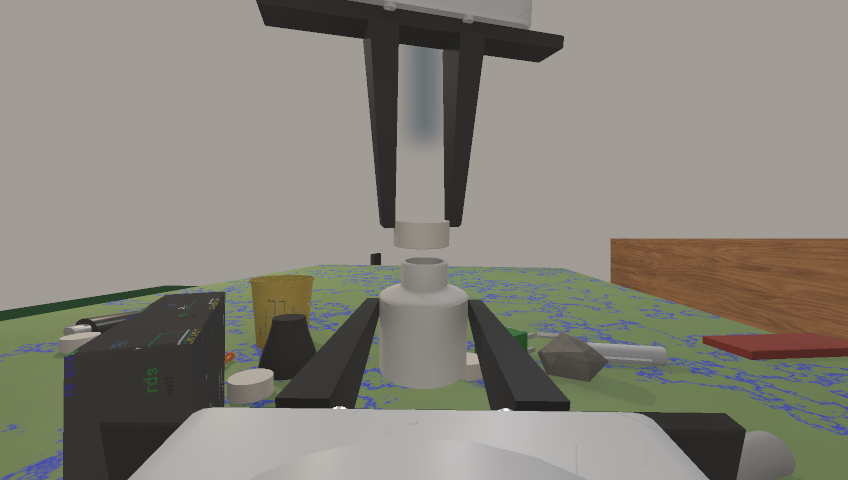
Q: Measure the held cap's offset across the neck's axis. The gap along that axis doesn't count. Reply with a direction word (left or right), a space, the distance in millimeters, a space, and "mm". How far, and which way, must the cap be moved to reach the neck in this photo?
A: right 1.5 mm
